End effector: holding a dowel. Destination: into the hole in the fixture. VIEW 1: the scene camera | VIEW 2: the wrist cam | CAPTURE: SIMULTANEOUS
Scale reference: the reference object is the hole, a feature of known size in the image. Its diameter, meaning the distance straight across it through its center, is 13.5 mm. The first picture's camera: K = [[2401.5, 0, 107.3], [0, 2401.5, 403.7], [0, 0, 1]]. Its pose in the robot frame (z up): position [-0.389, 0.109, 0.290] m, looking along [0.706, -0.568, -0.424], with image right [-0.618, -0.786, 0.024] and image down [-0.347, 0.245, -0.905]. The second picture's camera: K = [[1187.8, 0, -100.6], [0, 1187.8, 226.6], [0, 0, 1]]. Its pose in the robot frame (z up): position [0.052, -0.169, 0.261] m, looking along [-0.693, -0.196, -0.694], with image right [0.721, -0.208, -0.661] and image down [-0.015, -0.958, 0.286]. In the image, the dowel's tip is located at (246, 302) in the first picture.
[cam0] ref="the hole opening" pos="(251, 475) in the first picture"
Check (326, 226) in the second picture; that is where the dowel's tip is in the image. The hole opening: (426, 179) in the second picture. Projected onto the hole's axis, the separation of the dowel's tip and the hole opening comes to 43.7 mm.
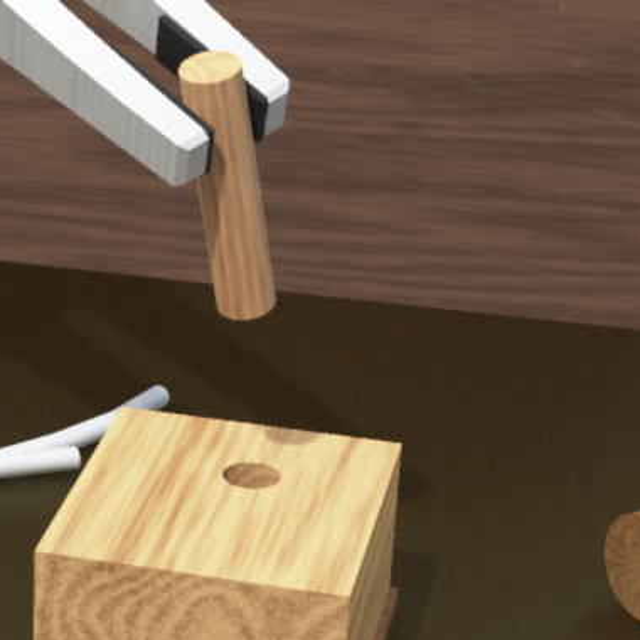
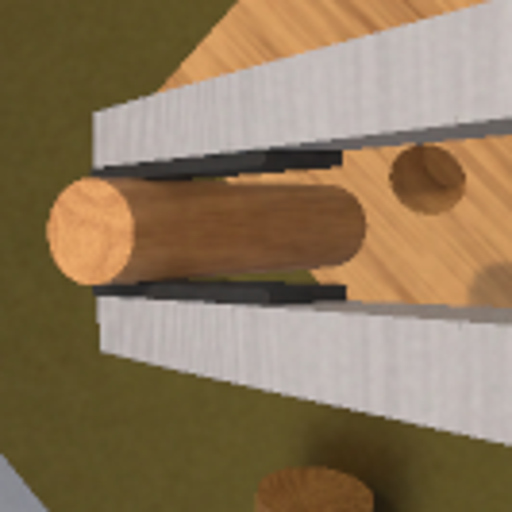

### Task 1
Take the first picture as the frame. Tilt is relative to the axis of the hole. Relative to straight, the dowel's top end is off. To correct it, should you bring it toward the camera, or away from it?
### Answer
away

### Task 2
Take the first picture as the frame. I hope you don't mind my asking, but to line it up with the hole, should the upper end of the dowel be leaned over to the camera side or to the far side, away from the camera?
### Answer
Far side

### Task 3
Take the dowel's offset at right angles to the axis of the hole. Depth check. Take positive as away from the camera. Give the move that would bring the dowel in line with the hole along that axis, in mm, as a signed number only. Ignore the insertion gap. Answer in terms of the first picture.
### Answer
+3

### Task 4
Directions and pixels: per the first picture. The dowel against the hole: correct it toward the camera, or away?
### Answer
away
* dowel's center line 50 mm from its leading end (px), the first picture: (216, 107)
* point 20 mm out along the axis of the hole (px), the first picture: (255, 395)
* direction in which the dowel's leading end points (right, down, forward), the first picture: [0.16, 0.78, 0.60]
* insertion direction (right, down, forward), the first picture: [-0.02, 0.91, 0.42]
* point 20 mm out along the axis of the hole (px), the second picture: (385, 210)
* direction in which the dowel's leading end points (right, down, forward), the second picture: [0.73, -0.01, 0.68]
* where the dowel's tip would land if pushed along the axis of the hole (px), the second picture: (425, 157)
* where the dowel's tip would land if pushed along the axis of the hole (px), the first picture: (237, 480)

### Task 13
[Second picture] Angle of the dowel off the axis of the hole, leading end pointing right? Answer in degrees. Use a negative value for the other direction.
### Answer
7

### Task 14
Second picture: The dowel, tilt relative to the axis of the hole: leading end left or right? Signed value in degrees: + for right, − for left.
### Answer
7
